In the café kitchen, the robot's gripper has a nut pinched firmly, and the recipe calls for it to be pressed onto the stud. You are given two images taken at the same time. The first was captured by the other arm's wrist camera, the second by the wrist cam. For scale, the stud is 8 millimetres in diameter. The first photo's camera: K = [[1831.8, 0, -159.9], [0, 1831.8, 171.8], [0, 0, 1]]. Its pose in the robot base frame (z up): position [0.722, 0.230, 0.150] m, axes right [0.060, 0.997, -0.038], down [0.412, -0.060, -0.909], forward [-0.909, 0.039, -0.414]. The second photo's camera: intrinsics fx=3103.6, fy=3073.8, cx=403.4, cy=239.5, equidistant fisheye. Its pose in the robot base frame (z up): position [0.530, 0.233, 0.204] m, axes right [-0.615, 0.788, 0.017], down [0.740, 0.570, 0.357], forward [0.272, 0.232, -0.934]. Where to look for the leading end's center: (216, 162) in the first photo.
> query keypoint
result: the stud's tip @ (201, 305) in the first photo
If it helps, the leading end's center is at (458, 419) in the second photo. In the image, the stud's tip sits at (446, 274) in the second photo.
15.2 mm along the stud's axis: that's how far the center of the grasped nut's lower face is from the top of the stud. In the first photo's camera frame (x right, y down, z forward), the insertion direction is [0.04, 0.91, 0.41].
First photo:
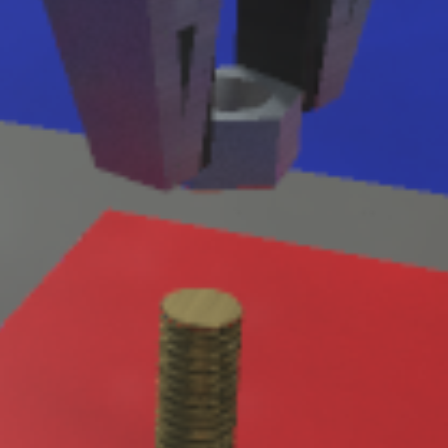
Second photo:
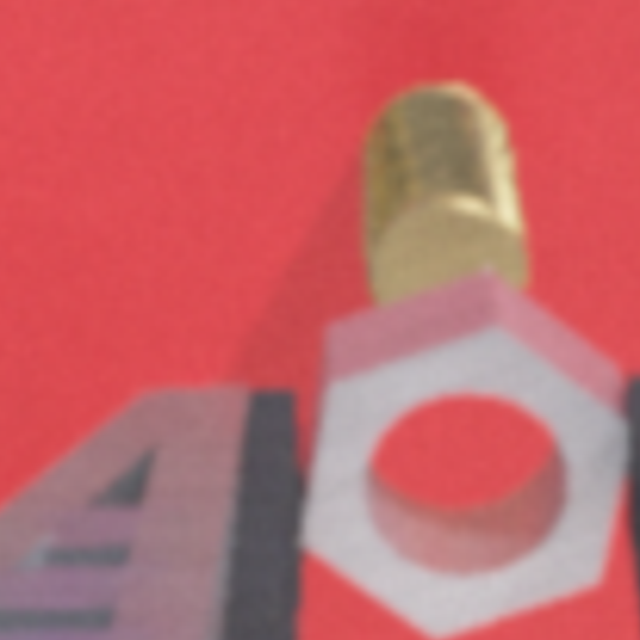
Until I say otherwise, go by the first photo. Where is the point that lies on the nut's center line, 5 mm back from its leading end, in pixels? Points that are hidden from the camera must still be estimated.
(220, 111)
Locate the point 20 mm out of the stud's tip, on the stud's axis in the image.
(210, 111)
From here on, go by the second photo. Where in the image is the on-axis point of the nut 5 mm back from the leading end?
(464, 467)
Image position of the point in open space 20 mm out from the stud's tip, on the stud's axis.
(460, 446)
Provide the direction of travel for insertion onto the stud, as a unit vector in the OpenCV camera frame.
[-0.02, -0.36, 0.93]
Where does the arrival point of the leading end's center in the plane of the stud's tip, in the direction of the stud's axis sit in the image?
(447, 291)
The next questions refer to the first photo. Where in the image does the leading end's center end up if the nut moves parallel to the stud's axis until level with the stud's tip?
(209, 308)
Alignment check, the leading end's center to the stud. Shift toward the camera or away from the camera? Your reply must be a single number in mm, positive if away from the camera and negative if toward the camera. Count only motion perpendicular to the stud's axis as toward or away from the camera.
0.5
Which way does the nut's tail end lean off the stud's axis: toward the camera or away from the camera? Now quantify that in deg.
1° away
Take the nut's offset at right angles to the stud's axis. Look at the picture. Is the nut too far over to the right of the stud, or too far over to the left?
right
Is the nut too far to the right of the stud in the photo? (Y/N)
Y
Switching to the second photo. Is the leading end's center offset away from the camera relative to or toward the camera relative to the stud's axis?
away
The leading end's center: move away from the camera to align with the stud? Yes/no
no
